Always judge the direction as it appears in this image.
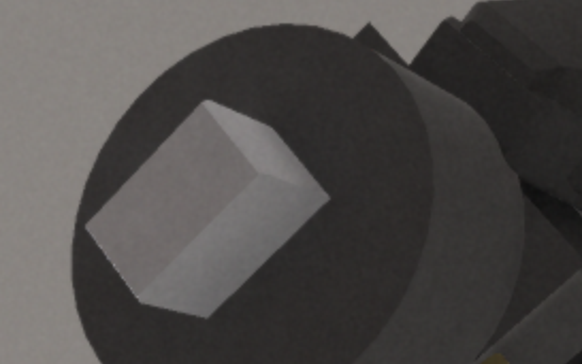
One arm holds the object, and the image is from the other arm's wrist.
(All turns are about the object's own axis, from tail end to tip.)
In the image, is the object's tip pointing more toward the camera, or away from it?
Toward
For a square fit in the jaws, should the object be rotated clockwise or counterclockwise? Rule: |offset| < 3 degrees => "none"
Counterclockwise
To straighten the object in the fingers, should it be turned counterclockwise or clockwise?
Counterclockwise
